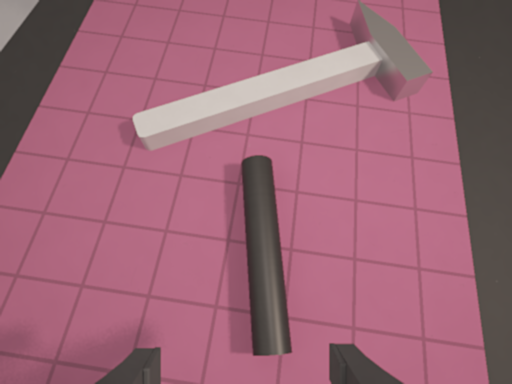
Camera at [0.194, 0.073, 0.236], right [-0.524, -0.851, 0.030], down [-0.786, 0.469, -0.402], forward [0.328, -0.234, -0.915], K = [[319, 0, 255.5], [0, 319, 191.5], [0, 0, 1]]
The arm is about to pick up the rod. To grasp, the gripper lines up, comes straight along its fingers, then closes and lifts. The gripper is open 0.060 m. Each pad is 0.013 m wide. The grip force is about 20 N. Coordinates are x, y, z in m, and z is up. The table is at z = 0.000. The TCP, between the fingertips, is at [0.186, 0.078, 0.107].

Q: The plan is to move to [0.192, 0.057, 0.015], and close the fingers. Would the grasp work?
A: Yes
